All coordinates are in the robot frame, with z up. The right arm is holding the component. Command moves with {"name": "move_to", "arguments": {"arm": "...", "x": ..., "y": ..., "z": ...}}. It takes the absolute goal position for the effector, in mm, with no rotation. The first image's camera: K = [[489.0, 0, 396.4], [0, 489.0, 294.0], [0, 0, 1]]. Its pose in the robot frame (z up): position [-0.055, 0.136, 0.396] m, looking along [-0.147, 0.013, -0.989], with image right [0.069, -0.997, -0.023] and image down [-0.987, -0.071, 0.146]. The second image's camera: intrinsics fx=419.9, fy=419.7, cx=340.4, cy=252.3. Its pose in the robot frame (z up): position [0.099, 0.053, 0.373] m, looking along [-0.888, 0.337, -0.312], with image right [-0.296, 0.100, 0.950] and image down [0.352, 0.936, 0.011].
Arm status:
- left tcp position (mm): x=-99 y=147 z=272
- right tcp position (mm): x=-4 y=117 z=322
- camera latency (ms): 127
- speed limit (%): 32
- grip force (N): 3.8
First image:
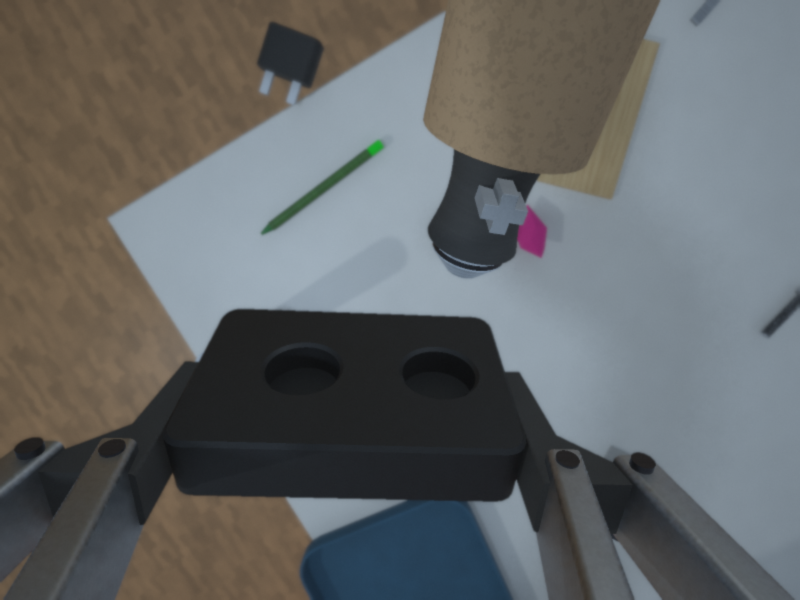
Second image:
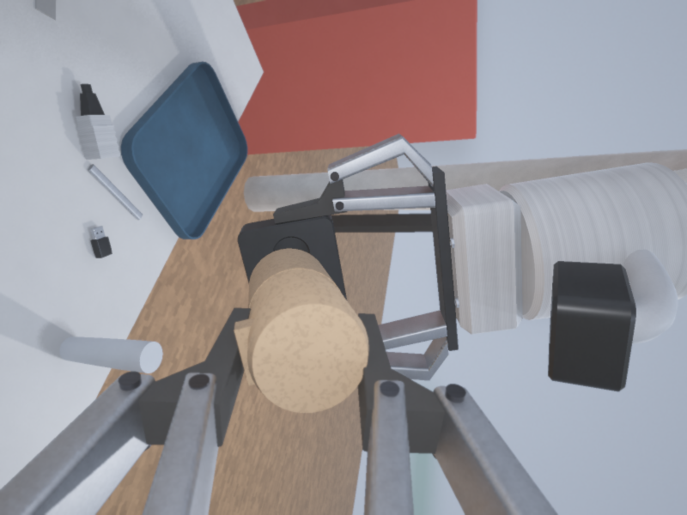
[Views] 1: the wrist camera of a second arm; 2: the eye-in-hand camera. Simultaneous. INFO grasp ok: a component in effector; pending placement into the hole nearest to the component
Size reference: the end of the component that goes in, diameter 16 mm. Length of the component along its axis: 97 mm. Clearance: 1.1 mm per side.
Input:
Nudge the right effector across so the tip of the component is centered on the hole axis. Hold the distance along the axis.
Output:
{"name": "move_to", "arguments": {"arm": "right", "x": -5, "y": 120, "z": 325}}
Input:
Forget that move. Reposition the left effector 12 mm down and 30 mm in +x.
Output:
{"name": "move_to", "arguments": {"arm": "left", "x": -69, "y": 147, "z": 260}}
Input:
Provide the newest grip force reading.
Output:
3.8 N
